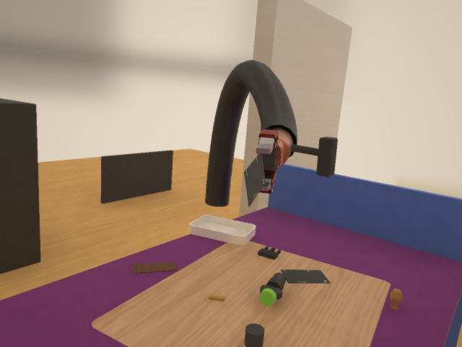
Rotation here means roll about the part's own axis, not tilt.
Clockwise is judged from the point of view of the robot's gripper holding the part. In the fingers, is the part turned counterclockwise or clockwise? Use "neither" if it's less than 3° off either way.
clockwise
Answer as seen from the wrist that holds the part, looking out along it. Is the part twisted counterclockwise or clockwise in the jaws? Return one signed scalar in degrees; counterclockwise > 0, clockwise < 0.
-8
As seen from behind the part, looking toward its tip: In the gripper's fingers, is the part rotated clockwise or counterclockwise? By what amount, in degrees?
clockwise, 8°
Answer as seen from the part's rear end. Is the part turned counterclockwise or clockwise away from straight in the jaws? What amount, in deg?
clockwise, 8°
